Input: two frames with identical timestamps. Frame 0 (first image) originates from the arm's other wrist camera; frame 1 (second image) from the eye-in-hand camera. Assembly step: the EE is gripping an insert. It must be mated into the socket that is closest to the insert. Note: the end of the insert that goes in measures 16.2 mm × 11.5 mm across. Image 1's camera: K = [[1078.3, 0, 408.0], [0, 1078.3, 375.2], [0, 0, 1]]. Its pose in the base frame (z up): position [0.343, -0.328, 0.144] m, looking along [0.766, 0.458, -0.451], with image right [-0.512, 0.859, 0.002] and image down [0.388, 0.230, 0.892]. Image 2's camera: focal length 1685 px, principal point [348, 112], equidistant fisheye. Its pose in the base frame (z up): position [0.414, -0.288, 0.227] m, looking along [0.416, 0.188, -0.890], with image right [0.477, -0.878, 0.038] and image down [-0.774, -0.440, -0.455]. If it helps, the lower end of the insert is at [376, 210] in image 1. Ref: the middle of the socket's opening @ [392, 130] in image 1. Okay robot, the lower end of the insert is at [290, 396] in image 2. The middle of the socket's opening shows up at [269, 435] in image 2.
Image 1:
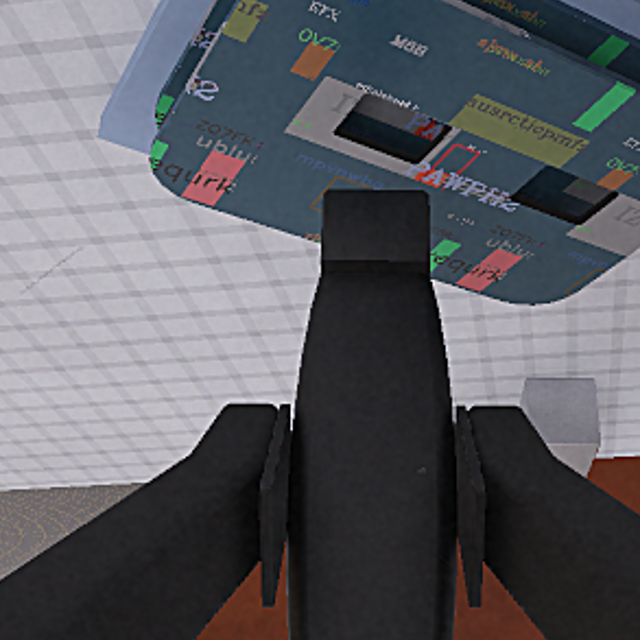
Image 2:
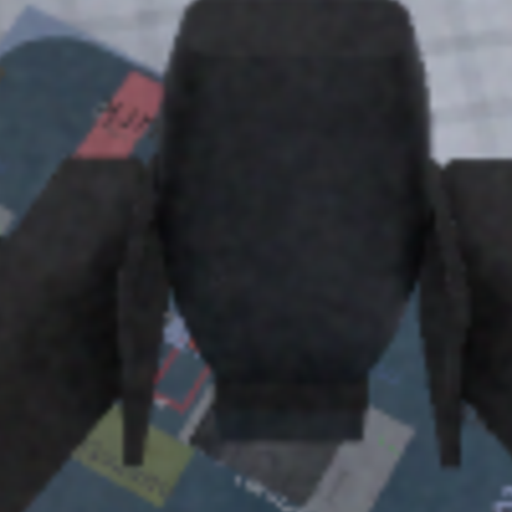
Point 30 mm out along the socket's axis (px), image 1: [391, 287]
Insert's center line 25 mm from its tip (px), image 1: [374, 351]
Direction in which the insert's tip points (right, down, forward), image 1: [0.00, -0.89, 0.45]
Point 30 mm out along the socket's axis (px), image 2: [267, 356]
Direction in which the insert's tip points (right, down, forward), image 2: [-0.04, 0.45, 0.89]
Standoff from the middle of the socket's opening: 15.9 mm
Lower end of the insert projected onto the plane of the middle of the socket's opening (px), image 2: [289, 435]
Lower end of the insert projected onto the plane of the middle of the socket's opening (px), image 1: [377, 130]
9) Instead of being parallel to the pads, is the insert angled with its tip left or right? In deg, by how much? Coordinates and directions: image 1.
0°
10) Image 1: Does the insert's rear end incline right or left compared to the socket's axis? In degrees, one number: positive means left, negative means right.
0
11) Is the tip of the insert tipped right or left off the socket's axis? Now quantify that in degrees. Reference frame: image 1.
0°
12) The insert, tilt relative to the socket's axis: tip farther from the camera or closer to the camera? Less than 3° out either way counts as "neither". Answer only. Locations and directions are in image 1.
neither
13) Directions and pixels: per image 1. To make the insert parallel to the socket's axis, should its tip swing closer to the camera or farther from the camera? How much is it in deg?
0°
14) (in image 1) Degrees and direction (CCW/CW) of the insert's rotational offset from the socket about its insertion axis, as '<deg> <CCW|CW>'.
29 CCW
